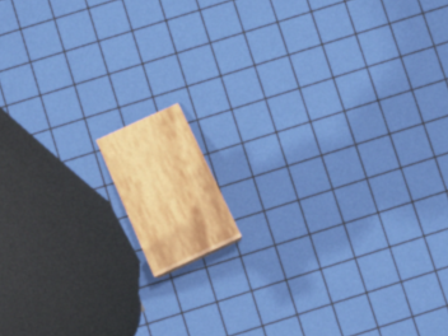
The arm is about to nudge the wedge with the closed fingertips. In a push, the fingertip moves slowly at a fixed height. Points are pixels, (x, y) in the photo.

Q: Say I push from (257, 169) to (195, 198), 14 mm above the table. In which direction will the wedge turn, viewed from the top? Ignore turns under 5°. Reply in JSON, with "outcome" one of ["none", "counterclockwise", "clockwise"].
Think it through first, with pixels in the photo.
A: In the photo, it goes mostly left.
The center of mass is at (176, 207).
The push's line passes through the center of mass.
Pushing left, through the center of mass, slides it with almost no turn.
Answer: {"outcome": "none"}
